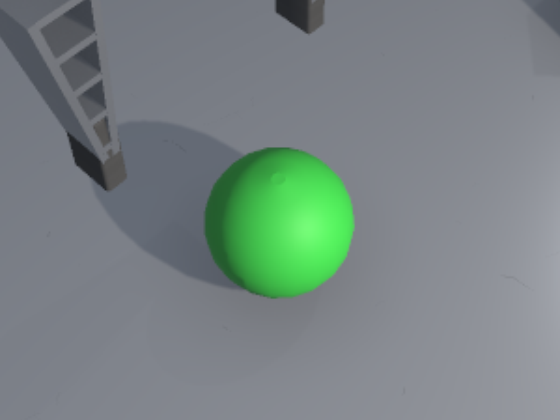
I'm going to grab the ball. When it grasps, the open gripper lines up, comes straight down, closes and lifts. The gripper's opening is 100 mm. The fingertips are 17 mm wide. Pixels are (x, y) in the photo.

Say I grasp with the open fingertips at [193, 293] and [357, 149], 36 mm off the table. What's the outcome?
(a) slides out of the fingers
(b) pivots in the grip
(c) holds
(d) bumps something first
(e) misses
c
